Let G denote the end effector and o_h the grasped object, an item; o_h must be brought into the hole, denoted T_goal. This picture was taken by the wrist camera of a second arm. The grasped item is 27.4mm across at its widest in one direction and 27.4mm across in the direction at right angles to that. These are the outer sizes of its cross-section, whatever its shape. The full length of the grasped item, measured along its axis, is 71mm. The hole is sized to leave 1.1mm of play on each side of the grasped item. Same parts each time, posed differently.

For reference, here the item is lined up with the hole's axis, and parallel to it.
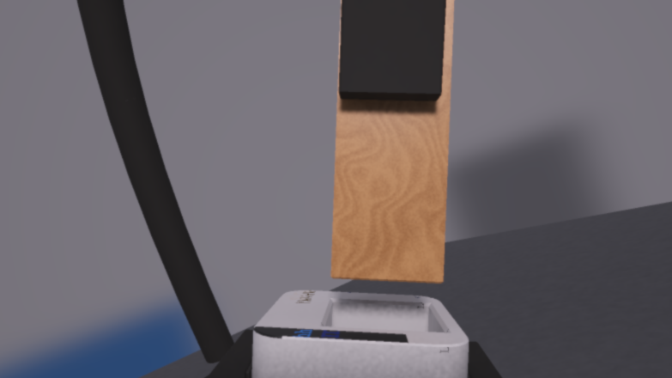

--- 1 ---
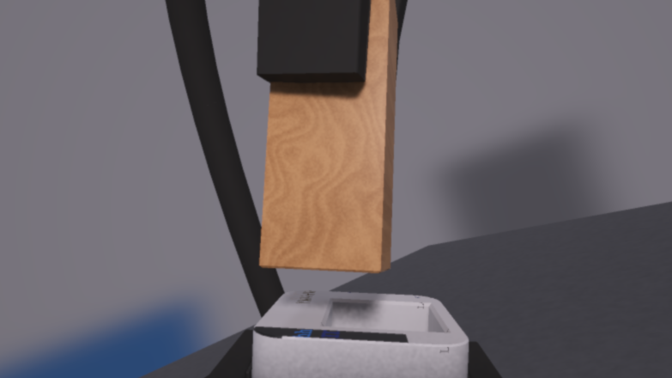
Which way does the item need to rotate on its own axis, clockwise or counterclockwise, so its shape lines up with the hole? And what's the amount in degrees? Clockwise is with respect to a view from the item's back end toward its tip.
counterclockwise, 8°
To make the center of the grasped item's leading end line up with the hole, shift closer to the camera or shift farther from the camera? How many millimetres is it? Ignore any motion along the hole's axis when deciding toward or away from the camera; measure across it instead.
farther, 12.1 mm
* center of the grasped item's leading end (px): [331, 268]
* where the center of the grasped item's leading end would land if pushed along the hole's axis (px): [329, 322]

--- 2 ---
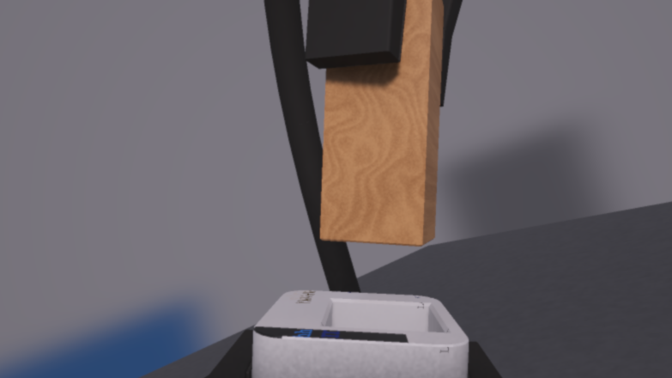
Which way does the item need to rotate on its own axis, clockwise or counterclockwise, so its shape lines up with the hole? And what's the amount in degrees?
counterclockwise, 15°
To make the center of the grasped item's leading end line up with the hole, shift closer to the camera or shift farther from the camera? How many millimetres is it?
closer, 5.7 mm
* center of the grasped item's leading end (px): [381, 239]
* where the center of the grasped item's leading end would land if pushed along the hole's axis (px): [378, 308]

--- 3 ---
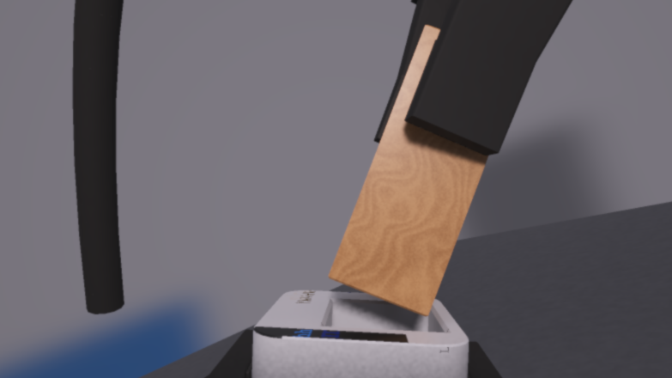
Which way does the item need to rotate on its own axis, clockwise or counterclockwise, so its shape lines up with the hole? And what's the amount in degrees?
0°
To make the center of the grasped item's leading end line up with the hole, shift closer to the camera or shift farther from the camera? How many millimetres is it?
closer, 5.0 mm
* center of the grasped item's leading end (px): [375, 290]
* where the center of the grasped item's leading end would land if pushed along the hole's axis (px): [374, 308]

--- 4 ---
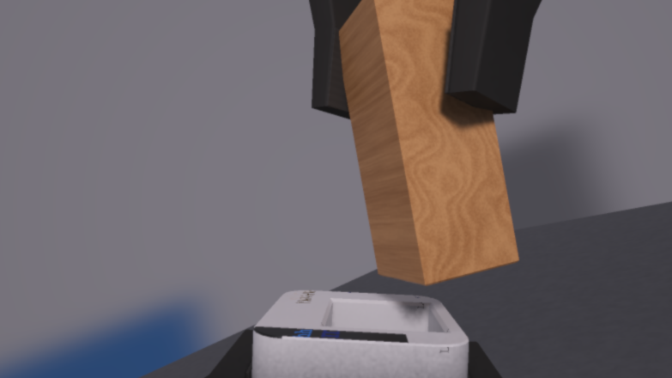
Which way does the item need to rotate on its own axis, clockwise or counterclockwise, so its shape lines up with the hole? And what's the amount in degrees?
clockwise, 22°
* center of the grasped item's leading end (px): [444, 269]
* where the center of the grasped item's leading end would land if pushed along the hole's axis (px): [442, 316]

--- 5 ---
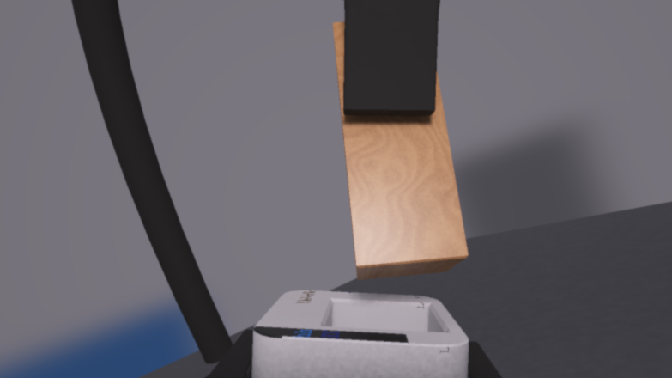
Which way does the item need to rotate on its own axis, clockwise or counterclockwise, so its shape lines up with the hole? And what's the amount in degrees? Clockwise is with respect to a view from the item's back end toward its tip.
clockwise, 1°
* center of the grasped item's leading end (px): [406, 270]
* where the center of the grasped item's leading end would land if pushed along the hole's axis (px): [405, 314]

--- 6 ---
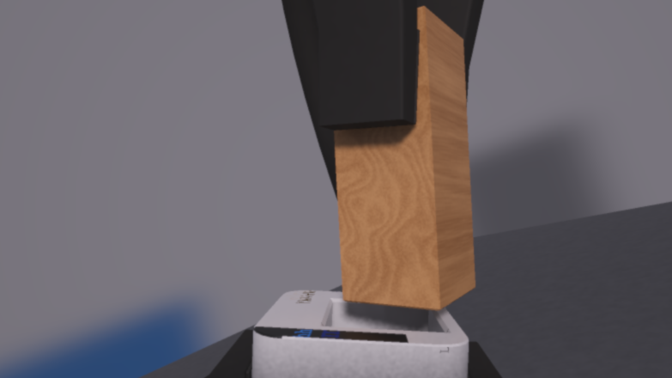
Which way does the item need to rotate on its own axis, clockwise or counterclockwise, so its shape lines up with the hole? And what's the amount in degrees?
counterclockwise, 31°
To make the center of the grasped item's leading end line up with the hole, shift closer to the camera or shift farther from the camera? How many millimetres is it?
closer, 1.7 mm
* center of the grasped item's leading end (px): [411, 295]
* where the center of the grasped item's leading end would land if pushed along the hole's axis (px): [410, 313]

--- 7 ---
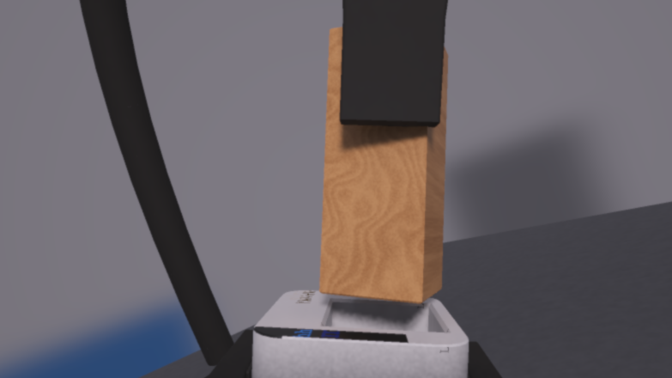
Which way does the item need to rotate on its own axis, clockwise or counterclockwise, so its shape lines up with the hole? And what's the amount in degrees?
counterclockwise, 19°
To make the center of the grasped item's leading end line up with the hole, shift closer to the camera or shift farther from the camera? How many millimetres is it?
closer, 2.5 mm
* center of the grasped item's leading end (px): [384, 291]
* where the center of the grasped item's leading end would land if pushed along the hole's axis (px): [383, 311]
